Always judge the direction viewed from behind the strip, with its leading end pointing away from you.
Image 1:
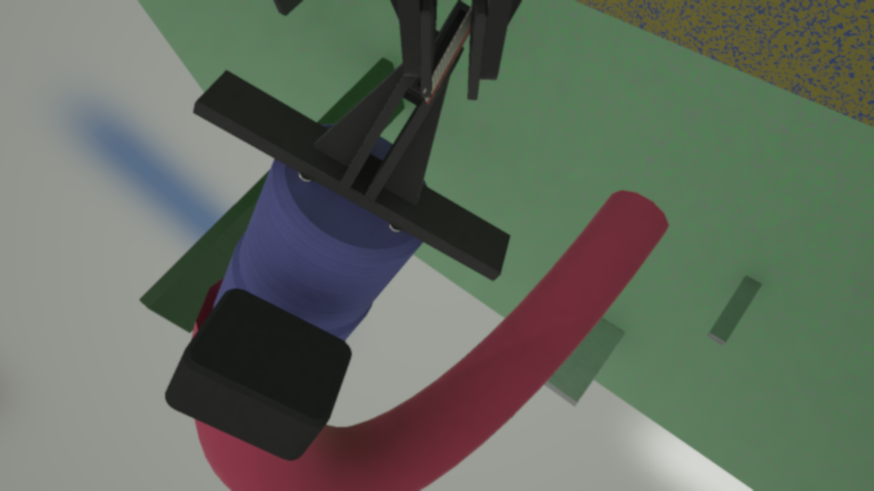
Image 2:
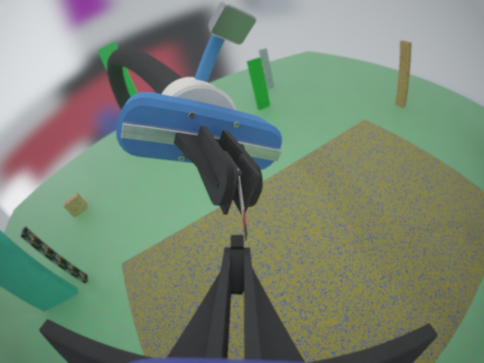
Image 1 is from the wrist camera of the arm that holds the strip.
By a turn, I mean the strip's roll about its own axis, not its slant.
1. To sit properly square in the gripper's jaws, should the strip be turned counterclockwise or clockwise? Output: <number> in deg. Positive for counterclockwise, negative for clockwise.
27
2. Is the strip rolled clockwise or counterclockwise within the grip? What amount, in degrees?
27° clockwise
